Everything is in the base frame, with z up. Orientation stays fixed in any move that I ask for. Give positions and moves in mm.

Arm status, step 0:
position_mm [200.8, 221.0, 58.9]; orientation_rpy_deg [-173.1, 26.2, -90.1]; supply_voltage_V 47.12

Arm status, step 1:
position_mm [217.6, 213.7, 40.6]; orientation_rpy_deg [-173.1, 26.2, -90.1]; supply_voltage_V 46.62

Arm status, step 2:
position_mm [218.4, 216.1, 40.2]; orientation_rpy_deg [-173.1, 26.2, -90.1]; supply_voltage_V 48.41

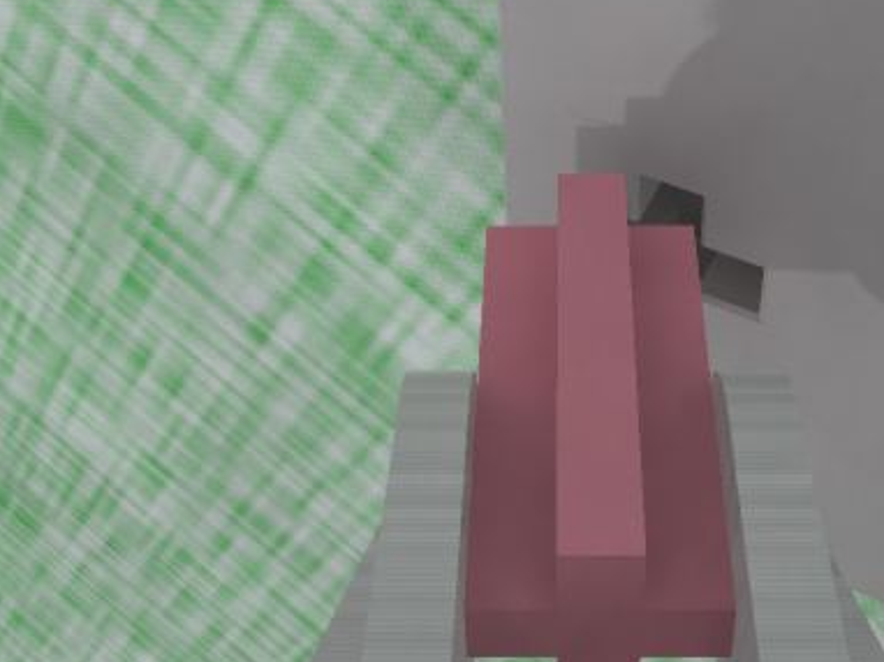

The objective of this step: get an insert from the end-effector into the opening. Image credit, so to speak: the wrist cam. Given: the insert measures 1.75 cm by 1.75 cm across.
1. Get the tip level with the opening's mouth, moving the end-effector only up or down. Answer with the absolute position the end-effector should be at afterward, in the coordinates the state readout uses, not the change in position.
[218.4, 216.1, 33.4]
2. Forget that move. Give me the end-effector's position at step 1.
[217.6, 213.7, 40.6]
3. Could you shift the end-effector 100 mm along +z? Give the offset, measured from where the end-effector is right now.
[0.0, 0.0, 100.0]
